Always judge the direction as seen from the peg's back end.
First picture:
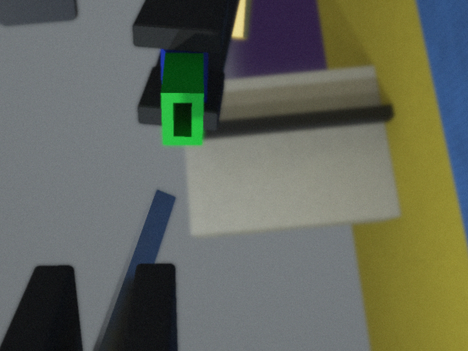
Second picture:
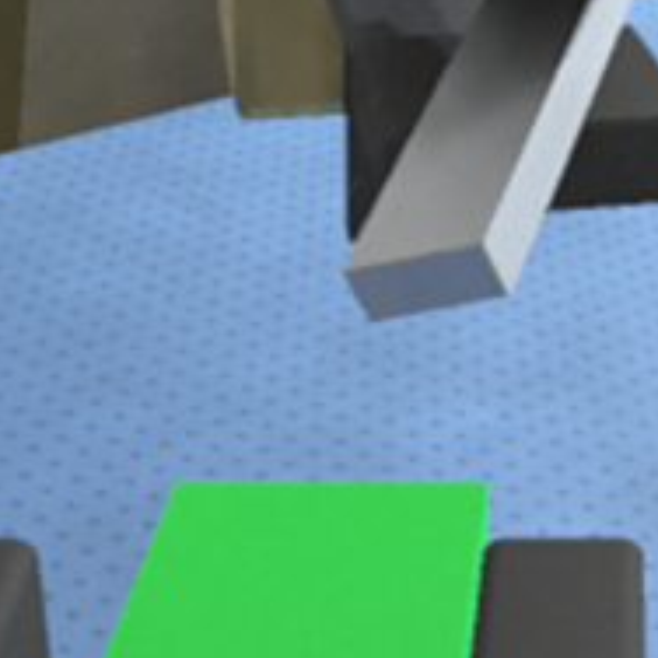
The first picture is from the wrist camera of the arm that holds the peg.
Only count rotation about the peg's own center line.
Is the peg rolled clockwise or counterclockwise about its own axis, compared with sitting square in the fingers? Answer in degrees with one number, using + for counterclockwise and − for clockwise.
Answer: -20
